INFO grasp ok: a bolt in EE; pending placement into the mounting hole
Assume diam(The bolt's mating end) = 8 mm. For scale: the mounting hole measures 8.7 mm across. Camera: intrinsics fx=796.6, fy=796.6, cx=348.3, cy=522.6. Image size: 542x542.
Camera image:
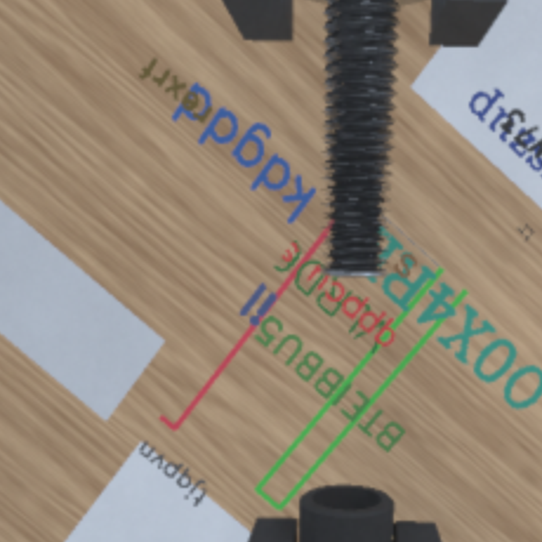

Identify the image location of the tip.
(354, 275)

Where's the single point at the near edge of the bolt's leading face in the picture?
(354, 277)

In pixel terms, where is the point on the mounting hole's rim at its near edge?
(346, 509)

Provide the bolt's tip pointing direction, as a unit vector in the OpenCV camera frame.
[-0.03, 0.94, 0.35]

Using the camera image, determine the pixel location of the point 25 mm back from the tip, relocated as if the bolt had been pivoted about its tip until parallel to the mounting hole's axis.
(362, 17)

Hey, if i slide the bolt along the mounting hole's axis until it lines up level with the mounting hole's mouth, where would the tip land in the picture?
(347, 498)

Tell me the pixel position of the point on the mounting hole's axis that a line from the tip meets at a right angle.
(353, 275)
